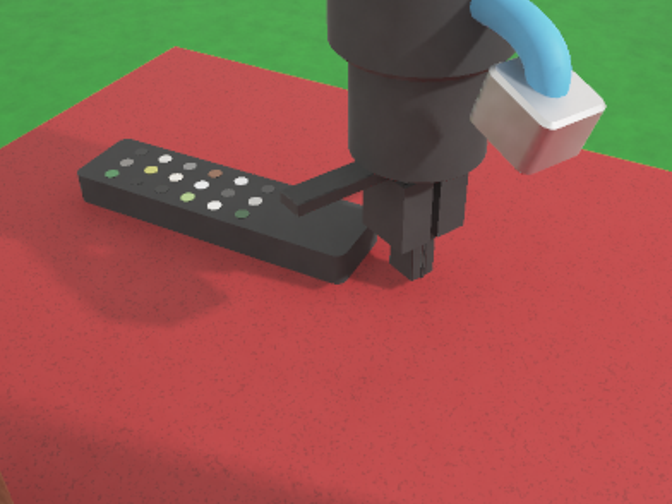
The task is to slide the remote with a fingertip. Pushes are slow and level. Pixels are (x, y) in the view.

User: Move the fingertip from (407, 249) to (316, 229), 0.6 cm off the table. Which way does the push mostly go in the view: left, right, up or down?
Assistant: left

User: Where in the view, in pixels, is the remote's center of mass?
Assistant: (223, 204)

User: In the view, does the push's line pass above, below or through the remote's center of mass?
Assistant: Through it

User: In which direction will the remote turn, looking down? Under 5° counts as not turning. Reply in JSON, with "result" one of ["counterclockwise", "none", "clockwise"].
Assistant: {"result": "none"}
